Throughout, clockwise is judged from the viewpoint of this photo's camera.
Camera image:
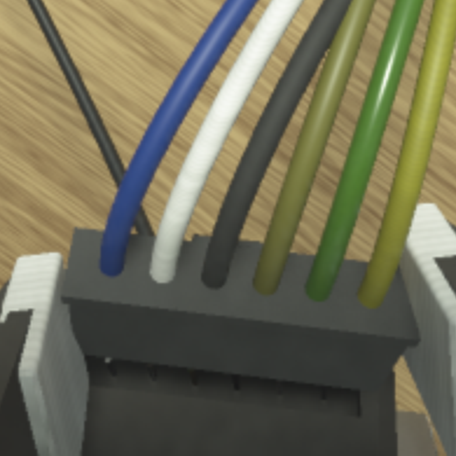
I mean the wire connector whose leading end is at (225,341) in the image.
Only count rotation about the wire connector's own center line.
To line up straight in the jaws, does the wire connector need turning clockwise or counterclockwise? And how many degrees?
11° counterclockwise
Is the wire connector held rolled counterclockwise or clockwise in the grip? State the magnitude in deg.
11° clockwise
